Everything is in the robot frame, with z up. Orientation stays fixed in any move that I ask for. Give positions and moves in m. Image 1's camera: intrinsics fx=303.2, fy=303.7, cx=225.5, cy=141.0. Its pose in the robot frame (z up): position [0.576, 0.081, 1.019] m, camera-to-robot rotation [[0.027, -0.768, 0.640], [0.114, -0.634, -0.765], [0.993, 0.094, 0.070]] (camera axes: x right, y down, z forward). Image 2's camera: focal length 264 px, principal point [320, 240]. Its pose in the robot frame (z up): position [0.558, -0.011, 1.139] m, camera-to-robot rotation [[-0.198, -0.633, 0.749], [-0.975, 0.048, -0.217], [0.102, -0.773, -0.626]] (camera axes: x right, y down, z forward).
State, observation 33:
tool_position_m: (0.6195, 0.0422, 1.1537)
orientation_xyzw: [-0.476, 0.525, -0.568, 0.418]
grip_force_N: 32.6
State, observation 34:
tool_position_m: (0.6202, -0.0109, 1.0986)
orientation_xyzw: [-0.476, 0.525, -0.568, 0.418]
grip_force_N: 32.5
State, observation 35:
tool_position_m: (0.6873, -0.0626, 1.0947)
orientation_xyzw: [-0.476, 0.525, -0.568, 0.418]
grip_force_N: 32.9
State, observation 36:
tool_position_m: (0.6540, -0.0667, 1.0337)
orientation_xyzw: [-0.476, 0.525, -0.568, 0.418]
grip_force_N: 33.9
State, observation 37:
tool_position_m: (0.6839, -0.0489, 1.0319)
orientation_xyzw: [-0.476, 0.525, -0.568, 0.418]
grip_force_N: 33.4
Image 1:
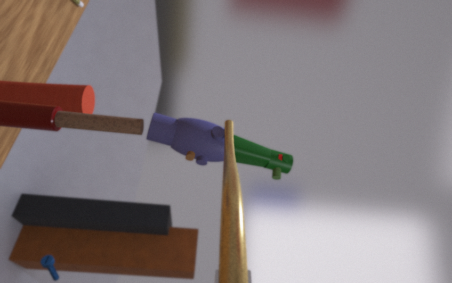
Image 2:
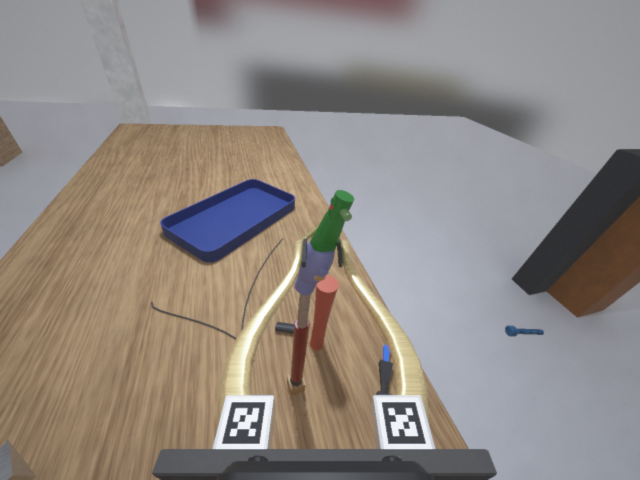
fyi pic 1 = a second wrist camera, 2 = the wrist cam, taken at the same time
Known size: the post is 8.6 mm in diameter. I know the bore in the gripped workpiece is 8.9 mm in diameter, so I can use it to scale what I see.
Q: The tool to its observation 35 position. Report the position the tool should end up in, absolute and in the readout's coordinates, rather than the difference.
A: (0.6873, -0.0626, 1.0947)
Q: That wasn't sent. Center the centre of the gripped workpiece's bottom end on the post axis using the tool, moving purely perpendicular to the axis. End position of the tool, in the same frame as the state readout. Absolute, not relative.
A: (0.6838, -0.0502, 1.0319)
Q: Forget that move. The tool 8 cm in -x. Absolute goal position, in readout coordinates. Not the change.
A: (0.6039, -0.0489, 1.0319)
